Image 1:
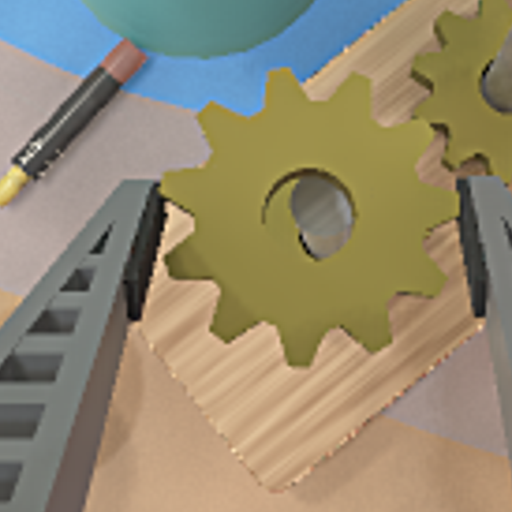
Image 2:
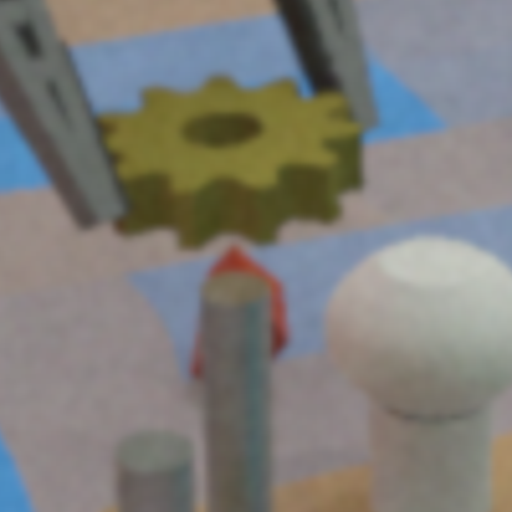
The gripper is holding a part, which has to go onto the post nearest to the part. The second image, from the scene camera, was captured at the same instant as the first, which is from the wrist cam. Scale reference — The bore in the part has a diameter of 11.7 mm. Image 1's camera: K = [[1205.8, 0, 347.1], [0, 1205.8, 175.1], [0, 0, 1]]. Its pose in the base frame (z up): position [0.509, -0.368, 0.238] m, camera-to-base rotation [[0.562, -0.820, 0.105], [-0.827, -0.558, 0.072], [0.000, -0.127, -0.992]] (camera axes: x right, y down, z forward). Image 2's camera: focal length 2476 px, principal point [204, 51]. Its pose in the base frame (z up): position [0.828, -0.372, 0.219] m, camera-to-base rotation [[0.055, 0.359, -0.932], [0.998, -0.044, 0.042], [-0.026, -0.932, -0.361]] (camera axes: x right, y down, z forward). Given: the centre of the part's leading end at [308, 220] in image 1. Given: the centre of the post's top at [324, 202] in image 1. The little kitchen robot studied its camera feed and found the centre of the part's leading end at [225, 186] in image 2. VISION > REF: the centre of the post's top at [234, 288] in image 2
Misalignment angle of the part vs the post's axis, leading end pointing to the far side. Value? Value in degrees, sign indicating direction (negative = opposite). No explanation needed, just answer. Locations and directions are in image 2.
2

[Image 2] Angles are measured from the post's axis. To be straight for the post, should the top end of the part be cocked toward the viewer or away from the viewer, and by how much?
Away from the viewer, 2°

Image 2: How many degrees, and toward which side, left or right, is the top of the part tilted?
2 degrees, left

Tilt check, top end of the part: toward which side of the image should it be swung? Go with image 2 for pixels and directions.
Right

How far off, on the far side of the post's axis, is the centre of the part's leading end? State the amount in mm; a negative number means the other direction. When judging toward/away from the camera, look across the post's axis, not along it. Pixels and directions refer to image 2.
4

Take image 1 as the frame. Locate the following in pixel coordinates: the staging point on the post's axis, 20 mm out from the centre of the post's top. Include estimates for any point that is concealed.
[321, 186]

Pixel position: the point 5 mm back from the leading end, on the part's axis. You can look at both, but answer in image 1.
[309, 217]

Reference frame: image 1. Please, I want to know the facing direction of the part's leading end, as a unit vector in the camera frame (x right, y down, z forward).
[-0.05, 0.13, 0.99]

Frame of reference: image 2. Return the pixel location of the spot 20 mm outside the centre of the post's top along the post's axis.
[231, 155]

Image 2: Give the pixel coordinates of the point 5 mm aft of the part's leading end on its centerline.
[223, 154]

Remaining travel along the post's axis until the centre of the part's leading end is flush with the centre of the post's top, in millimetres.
13 mm

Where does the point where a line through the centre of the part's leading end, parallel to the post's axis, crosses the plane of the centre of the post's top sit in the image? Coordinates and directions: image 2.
[227, 274]

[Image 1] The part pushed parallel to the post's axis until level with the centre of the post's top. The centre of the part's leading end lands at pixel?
[311, 229]
